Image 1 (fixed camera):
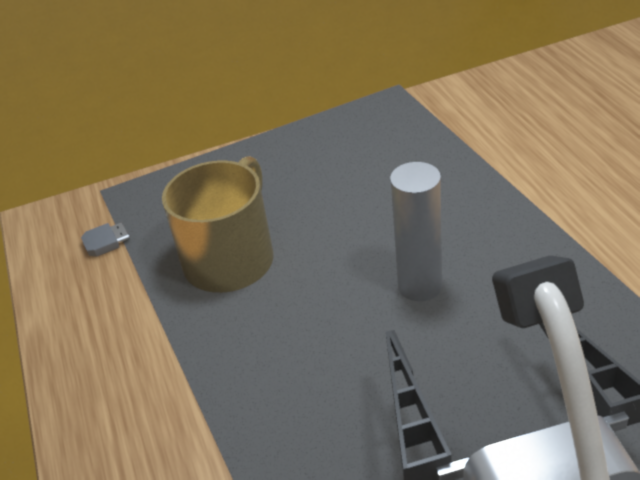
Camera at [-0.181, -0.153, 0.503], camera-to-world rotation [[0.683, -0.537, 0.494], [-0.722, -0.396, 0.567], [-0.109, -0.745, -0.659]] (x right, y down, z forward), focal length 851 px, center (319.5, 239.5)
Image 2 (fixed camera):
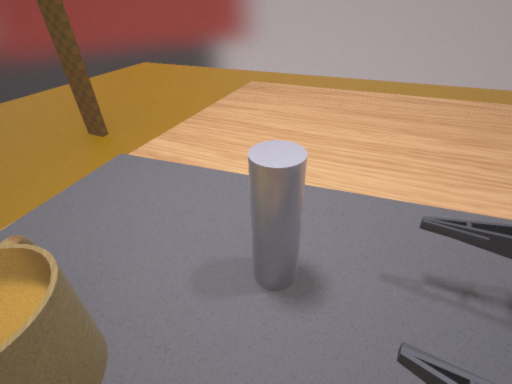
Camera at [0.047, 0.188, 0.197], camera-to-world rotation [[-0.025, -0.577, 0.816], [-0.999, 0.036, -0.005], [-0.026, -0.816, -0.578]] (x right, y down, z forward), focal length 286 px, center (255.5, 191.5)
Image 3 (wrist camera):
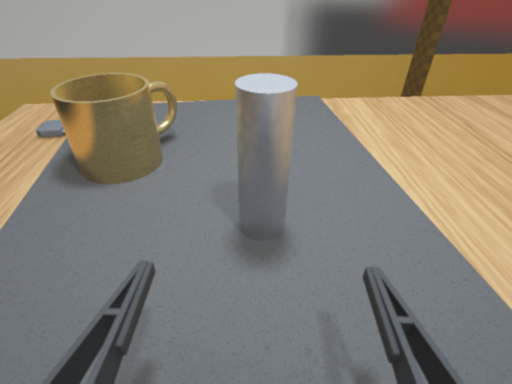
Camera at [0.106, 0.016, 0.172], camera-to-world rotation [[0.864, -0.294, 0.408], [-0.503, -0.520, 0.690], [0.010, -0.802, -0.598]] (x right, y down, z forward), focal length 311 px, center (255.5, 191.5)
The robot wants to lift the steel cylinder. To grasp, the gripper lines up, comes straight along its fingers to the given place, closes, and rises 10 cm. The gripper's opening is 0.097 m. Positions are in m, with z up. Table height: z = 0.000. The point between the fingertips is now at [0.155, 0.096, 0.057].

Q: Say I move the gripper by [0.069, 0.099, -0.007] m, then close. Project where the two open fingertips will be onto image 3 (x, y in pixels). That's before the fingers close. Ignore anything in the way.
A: [208, 151] and [331, 154]

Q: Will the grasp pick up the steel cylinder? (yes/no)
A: yes

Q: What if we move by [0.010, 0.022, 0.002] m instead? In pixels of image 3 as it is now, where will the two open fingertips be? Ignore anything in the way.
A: [160, 228] and [346, 232]

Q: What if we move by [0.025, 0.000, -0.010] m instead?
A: [205, 259] and [393, 264]
